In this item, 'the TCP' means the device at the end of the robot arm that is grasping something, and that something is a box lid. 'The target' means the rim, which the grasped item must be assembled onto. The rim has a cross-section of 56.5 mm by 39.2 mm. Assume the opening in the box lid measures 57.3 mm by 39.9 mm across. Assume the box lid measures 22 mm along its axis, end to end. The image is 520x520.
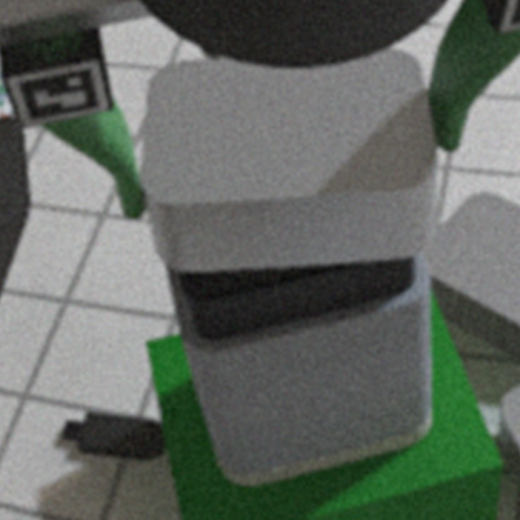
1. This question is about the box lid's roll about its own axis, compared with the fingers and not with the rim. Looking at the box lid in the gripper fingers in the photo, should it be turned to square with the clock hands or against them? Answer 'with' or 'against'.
against
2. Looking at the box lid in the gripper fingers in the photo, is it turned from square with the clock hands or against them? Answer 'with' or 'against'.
with
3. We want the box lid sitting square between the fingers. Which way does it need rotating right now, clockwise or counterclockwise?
It needs rotating counterclockwise, by 11.3°.
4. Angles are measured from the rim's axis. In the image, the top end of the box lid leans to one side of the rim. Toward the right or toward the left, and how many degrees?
Toward the right, 2.5°
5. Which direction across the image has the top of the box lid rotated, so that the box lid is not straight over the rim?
Right
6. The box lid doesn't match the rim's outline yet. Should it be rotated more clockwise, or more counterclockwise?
It should be rotated more counterclockwise.
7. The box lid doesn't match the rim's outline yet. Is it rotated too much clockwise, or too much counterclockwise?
It's rotated too much clockwise.
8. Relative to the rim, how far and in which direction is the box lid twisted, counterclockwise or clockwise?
It's twisted 11.3° clockwise.
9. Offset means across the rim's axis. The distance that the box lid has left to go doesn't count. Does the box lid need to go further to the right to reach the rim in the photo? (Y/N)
N
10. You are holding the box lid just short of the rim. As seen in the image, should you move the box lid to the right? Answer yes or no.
No
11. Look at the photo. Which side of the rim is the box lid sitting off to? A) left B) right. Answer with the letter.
B
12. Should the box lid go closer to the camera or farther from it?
Farther
